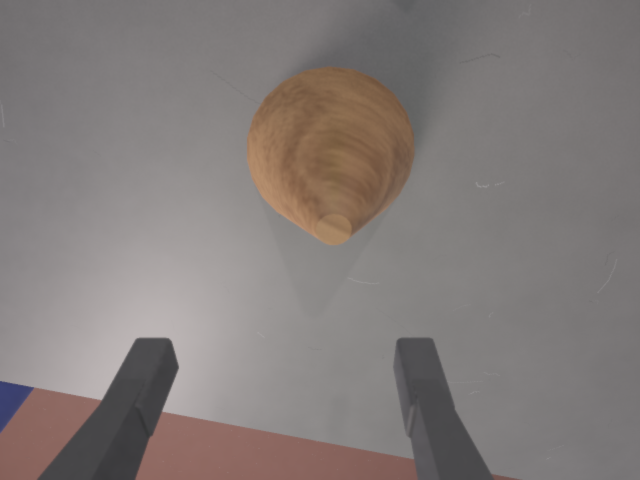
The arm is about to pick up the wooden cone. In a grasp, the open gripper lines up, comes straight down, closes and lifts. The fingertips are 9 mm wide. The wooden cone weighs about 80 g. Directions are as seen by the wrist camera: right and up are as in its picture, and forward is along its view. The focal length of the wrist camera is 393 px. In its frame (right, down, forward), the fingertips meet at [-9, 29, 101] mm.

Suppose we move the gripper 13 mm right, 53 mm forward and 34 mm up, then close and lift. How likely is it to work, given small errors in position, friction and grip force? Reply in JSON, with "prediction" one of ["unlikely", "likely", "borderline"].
{"prediction": "borderline"}
